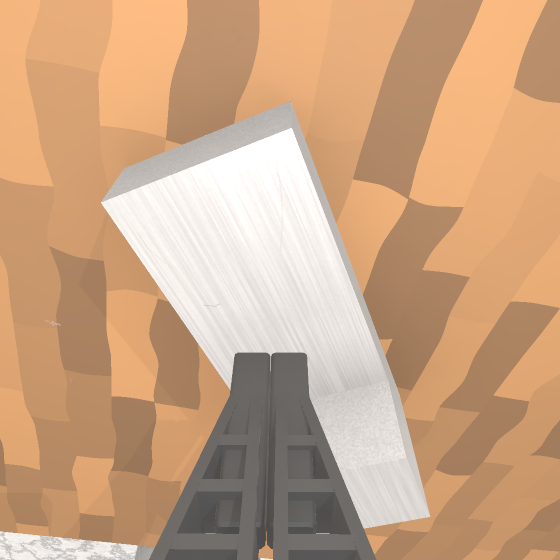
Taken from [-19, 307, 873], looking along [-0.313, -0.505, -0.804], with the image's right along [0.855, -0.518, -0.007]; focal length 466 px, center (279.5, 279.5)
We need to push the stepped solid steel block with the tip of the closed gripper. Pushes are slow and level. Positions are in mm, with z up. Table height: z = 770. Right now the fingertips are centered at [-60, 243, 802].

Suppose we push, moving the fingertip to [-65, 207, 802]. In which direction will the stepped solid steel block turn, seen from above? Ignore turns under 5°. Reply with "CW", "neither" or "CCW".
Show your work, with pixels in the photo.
The push goes from [271, 364] to [327, 454].
In the photo, it goes mostly down.
The center of mass is at [300, 361]. Projected to the push's height, it's at [302, 415].
The push's line passes through the center of mass.
Pushing down, through the center of mass, slides it with almost no turn.
Answer: neither

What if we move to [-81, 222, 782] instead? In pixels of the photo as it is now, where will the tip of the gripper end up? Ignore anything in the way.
[248, 382]

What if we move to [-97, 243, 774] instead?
[164, 339]
